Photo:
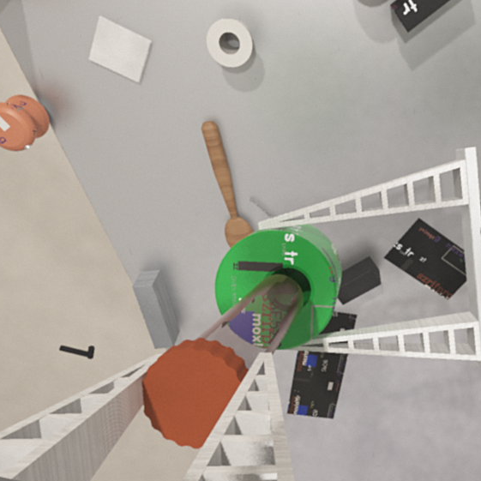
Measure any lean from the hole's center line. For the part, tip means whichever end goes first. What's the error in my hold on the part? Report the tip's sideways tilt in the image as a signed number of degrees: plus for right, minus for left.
2°
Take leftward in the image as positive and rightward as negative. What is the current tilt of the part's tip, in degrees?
-2°
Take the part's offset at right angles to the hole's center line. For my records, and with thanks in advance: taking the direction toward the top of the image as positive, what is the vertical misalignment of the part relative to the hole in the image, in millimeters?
+3 mm
